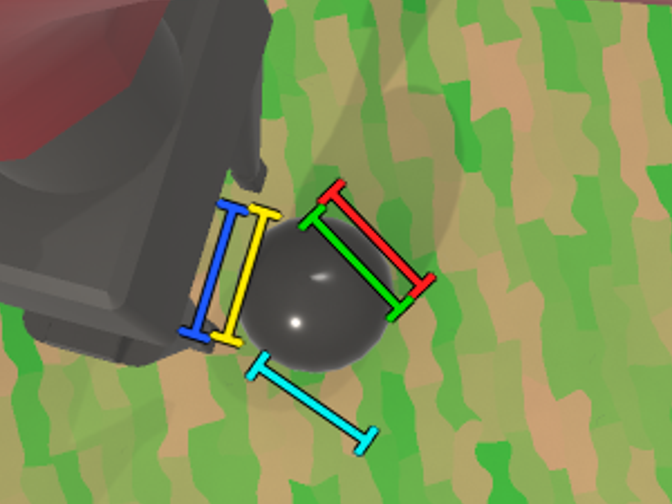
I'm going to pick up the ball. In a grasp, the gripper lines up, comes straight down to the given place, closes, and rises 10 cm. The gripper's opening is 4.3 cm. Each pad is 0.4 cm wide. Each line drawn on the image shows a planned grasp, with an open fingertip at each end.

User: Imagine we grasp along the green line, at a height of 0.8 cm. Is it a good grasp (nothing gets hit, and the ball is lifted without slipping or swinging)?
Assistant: No
